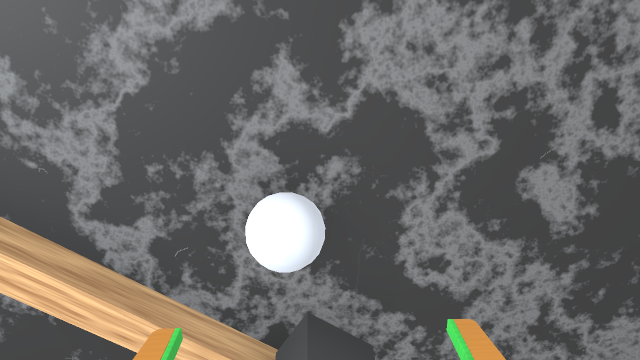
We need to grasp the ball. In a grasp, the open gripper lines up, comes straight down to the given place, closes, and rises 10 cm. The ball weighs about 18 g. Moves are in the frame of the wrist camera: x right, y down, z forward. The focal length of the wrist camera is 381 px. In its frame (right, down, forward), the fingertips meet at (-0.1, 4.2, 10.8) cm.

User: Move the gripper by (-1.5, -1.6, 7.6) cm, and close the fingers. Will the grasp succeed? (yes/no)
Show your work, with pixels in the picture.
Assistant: Open fingertips: (208, 235) and (363, 231)
Their height above the table: 2.0 cm
Way in: clear.
The fingers overlap it by 1.8 cm from their tips.
Width at the pads: 3.7 cm
Once gripped, the pads press on it about 10° from head-on.
Weight: about 18 g
Center of mass: (285, 231), 0.1 cm horizontally from the middle of where it's gripped
The pads can hold that.
Answer: yes
